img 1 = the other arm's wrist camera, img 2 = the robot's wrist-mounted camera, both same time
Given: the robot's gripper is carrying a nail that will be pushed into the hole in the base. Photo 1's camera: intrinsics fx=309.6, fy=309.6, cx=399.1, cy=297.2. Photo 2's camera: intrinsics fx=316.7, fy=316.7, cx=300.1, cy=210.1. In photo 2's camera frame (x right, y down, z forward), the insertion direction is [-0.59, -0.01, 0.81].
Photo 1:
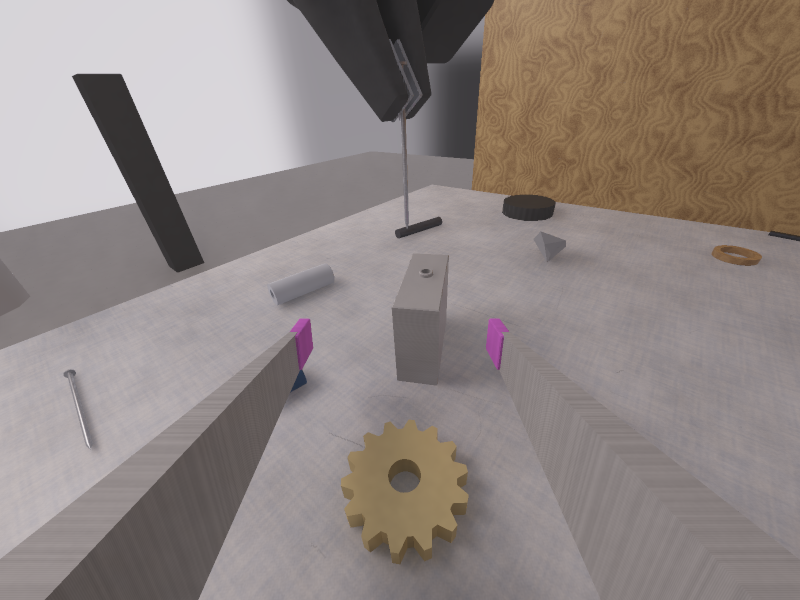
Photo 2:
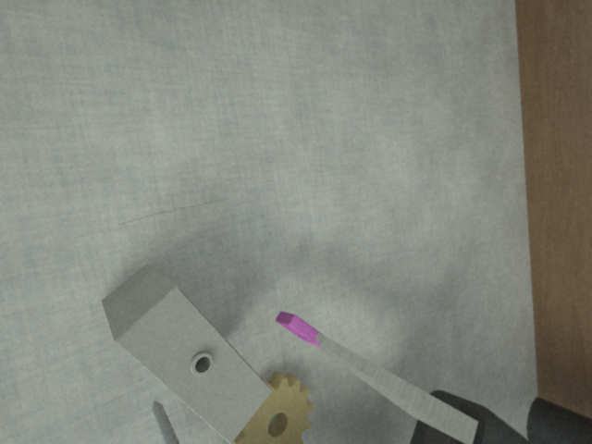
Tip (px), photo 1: (407, 228)
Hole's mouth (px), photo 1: (426, 271)
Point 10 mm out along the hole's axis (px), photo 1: (426, 254)
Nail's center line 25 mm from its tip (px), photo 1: (405, 182)
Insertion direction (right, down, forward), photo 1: [0.05, 0.84, 0.55]
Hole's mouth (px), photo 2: (203, 364)
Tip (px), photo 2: (154, 400)
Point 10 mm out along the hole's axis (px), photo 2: (213, 377)
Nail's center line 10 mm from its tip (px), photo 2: (163, 422)
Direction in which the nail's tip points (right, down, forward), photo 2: [-0.59, -0.01, 0.81]
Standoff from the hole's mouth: 18.3 mm
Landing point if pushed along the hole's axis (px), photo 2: (141, 370)
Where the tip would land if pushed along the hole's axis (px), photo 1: (408, 258)

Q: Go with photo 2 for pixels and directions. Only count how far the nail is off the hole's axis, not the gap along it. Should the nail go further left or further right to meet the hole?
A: right

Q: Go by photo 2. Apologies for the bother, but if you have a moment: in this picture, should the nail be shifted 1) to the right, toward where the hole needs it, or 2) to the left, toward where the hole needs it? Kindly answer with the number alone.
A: 1
